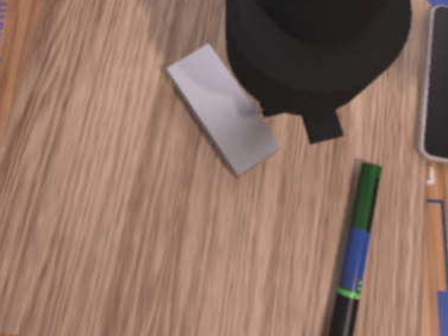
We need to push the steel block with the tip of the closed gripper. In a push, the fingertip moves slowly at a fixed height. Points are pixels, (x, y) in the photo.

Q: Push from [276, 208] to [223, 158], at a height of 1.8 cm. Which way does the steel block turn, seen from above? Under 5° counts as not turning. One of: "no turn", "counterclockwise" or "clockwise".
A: clockwise
